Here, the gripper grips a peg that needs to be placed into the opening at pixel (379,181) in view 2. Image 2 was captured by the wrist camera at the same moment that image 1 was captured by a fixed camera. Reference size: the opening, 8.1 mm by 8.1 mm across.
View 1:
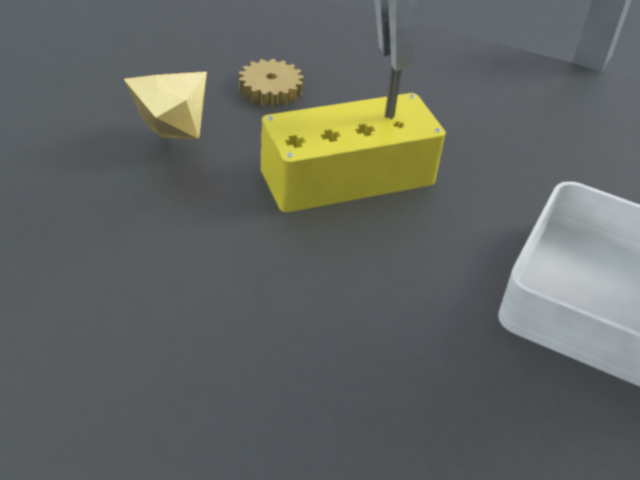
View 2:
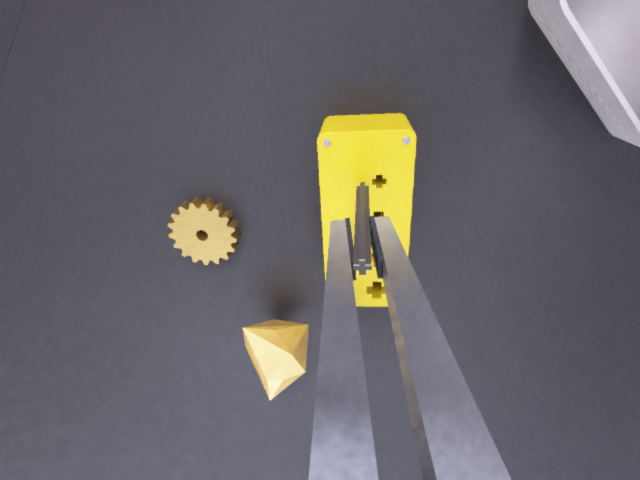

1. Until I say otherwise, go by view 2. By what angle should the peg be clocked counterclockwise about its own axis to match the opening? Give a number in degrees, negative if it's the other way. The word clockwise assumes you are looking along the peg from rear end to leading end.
-1.7
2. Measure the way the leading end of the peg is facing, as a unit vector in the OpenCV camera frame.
[0.10, -0.49, 0.87]
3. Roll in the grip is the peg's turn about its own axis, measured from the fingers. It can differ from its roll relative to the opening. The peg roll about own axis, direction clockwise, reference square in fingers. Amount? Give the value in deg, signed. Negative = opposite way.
0.0
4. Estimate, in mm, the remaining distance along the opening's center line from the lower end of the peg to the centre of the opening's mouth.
0.6 mm
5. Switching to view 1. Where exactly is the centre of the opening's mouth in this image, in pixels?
(398, 124)
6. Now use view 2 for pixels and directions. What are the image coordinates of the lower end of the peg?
(362, 187)
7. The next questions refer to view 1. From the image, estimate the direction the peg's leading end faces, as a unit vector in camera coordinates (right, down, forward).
[-0.06, 0.73, 0.68]
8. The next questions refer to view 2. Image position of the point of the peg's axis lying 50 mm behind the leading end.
(362, 227)
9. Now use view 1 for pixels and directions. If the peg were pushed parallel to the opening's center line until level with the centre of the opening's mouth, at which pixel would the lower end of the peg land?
(389, 117)
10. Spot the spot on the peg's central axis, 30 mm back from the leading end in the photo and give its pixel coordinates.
(394, 80)
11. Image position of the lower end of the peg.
(389, 116)
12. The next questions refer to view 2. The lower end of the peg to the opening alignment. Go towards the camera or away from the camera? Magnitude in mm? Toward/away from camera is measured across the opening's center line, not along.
towards, 2.3 mm
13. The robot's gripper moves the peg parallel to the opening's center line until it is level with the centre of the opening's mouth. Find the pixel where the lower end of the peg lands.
(362, 187)
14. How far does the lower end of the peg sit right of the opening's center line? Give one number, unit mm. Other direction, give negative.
-9.6
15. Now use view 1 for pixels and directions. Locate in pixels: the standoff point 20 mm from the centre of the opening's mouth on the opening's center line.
(402, 100)
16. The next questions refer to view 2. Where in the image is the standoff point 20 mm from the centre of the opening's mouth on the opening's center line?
(381, 195)
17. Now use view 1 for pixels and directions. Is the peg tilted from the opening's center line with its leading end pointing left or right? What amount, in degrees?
right, 0.5°
